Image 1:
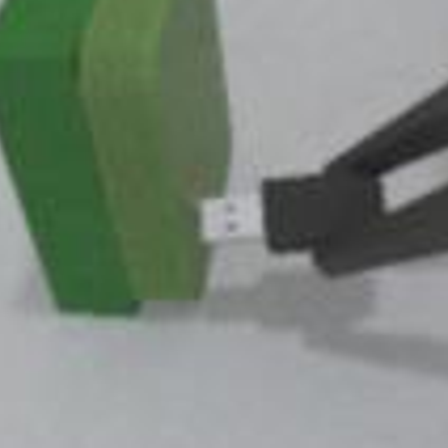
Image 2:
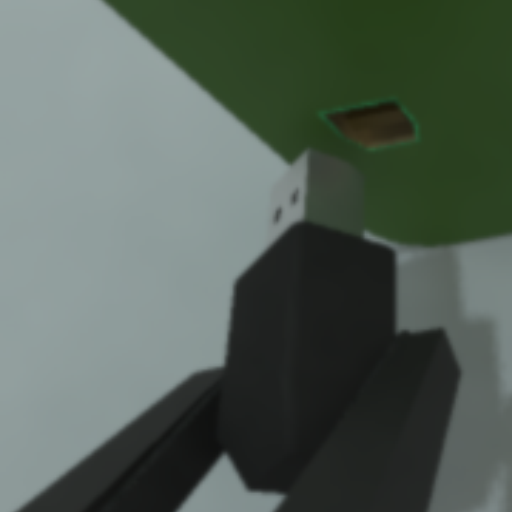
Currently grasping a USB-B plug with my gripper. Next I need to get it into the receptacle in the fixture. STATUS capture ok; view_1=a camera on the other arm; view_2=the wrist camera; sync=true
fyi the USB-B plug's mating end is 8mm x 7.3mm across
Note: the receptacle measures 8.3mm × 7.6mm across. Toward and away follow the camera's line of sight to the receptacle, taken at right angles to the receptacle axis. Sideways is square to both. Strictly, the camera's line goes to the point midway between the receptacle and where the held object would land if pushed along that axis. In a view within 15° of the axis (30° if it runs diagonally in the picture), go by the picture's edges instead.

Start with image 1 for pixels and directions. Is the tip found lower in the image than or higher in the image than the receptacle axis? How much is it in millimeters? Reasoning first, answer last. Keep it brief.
Tip at (204, 224), receptacle at (193, 183)
Gap along the axis ≈ 3.1 mm
Pushed straight in, it lands at (188, 223)
Its miss has a component of 40.6 px down in the image
Scale that way ≈ 5.04 px/mm
Offset = 40.6 / 5.04 = 8.1 mm
=> 8.1 mm lower
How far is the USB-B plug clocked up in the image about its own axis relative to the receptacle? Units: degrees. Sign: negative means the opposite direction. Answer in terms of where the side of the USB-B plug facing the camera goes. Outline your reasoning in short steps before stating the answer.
Across its tip, its midline runs from (202, 204) to (205, 244)
Matched to the receptacle, that would run from (204, 209) to (203, 239)
So it's rolled about 31° down in the image
=> -31
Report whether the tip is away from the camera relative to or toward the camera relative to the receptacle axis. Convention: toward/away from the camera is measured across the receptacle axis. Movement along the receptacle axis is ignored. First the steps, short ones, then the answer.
Image 1: tip at (204, 224), receptacle at (193, 183)
Image 2: tip at (321, 177), receptacle at (375, 126)
Let g be the gap along the axis, d the offset away from image 1's camera, and s the offset downward in image 1
s ≈ 8.1 mm
In image 1 it looks 2.4 mm out along the axis: 0.98 g + 0.2 d = 2.4
In image 2 it looks -5.0 mm across the axis (right is positive): 0.97 d - 0.24 s = -5.0
Solving: g = 3.1 mm, d = -3.2 mm
=> toward
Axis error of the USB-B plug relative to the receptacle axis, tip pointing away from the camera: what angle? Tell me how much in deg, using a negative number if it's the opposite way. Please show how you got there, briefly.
If it were straight, the USB-B plug would be seen about 79° from end-on
It's seen about 82° from end-on
Its rear end leans 82 - 79 = 3° away from the camera, so its tip points toward the camera
=> -3
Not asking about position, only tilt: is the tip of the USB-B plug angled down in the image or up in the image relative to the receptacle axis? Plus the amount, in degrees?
8 deg down
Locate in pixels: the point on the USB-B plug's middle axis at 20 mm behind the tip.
(305, 214)
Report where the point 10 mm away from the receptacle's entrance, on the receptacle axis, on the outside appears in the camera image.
(243, 185)
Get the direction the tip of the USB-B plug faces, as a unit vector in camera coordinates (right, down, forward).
[-0.98, 0.10, 0.19]
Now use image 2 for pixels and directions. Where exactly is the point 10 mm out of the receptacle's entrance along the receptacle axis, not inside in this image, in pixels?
(365, 202)
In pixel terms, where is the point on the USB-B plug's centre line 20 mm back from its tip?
(312, 328)
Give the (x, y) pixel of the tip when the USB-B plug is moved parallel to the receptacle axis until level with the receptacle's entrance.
(325, 154)
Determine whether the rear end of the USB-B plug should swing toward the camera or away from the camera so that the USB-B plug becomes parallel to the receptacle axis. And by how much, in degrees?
8 deg away
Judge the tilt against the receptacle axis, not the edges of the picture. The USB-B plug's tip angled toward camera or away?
away
